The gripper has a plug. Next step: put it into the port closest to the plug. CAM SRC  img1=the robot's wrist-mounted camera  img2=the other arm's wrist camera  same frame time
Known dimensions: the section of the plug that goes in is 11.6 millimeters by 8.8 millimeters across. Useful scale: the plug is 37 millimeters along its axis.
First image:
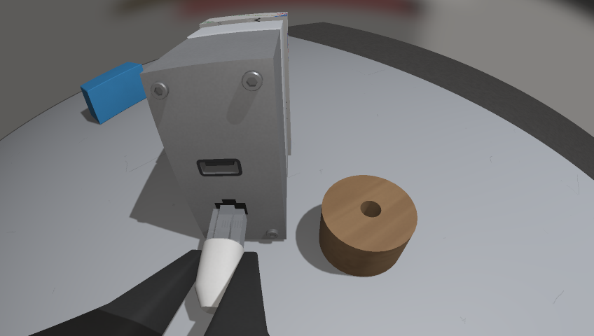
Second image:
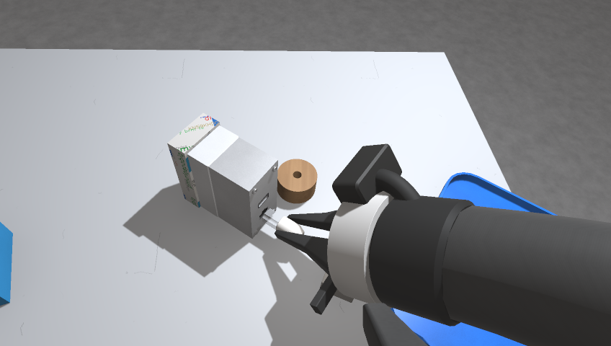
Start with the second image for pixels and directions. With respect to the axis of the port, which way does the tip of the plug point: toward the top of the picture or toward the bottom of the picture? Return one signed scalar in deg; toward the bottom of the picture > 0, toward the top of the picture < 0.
0
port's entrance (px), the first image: [231, 208]
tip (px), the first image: [230, 214]
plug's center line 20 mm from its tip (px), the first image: [222, 261]
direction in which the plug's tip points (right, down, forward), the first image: [-0.04, -0.66, 0.75]
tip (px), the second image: [265, 214]
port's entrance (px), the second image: [263, 213]
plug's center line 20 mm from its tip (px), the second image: [284, 226]
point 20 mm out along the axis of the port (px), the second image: [282, 224]
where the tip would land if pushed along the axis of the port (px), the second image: [263, 213]
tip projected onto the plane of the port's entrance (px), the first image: [231, 209]
